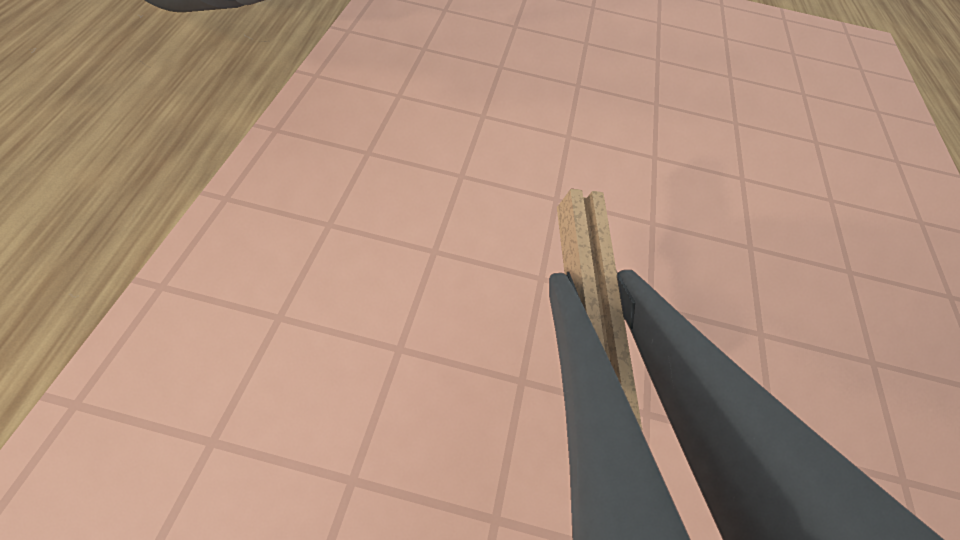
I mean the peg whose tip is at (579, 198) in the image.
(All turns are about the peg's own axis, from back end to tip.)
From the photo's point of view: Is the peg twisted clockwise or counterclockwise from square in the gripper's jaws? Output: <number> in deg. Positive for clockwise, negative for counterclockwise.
15
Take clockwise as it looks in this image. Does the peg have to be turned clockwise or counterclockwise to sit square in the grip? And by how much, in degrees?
15° counterclockwise
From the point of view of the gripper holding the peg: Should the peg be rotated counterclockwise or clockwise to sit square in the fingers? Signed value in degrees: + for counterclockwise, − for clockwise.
15
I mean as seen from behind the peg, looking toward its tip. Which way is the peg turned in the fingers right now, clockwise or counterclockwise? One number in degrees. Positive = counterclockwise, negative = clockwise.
-15
